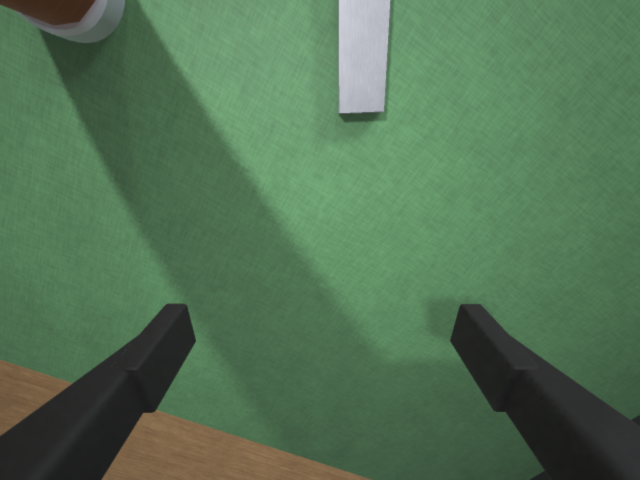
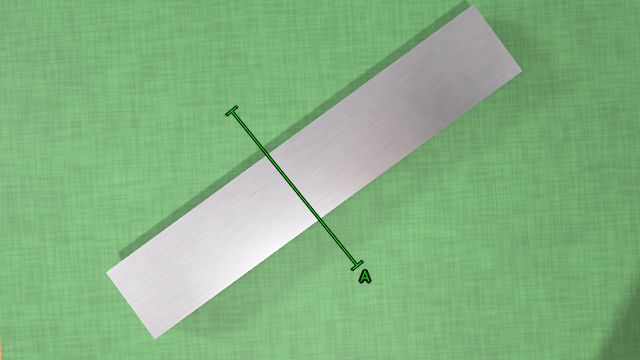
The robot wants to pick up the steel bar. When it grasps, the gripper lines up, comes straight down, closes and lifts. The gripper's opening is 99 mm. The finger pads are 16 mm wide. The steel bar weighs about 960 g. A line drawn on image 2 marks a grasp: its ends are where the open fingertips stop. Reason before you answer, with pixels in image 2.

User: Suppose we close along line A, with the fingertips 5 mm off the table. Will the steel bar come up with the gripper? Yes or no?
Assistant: Open fingertips: (231, 110) and (357, 265)
Way in: clear.
The fingers overlap it by 9 mm from their tips.
Width at the pads: 39 mm
Once gripped, the pads press on it head-on.
Weight: about 960 g
Center of mass: (314, 171), 13 mm horizontally from the middle of where it's gripped
The pads can hold that.
Answer: Yes
